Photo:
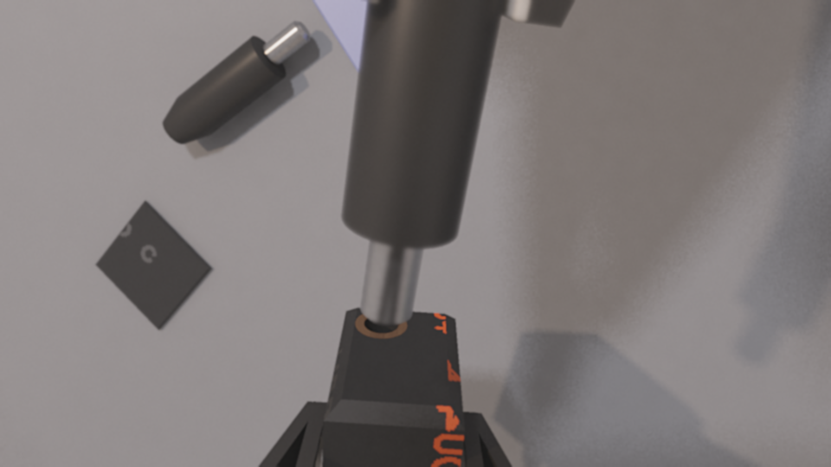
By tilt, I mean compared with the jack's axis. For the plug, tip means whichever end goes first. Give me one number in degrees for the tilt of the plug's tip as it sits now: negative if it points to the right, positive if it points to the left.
+4.5°

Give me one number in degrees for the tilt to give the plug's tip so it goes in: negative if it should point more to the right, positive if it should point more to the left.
-4.5°

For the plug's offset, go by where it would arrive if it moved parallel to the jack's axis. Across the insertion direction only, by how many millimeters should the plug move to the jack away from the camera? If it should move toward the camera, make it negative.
+34.2 mm

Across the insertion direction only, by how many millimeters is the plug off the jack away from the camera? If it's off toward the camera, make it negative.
-34.2 mm
